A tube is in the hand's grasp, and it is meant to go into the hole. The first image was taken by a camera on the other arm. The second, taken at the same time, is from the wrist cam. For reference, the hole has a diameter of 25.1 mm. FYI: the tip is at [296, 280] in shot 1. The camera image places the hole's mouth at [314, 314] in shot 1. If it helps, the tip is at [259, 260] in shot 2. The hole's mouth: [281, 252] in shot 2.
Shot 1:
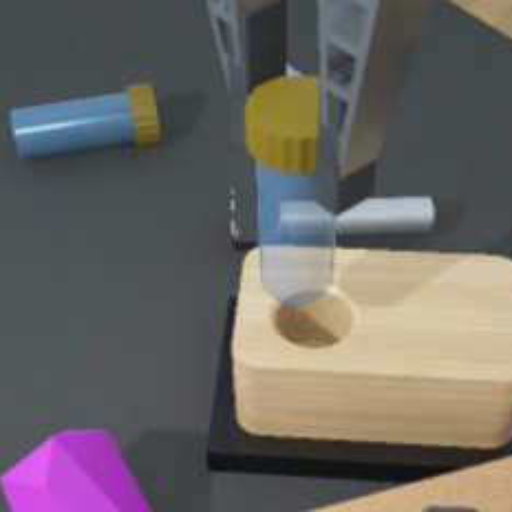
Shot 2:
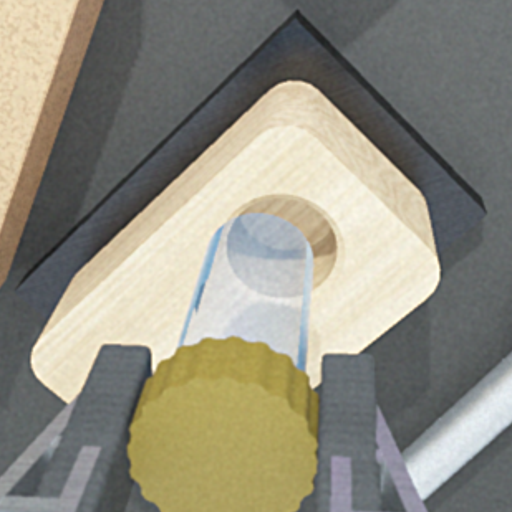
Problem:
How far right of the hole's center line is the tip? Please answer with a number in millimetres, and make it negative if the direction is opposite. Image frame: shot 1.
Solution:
-5
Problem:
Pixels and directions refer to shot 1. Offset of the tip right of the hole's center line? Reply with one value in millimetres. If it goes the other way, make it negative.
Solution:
-5
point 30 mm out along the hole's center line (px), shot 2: [271, 320]
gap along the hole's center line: 24 mm
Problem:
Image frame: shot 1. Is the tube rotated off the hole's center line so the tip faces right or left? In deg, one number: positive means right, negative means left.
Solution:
0
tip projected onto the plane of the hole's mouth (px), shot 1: [296, 335]
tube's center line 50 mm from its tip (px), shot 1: [298, 141]
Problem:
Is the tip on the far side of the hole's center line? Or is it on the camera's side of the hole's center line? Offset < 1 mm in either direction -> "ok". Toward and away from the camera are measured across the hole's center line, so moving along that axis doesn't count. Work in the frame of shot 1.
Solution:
camera's side
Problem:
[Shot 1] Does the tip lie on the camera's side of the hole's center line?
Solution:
yes
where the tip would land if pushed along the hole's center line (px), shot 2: [268, 211]
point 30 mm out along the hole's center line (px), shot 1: [316, 244]
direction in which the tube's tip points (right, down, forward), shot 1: [0.02, 0.65, 0.76]
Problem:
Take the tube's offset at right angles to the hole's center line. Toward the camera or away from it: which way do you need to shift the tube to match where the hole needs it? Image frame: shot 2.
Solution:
Away
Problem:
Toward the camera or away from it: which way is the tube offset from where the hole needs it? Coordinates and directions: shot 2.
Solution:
Toward
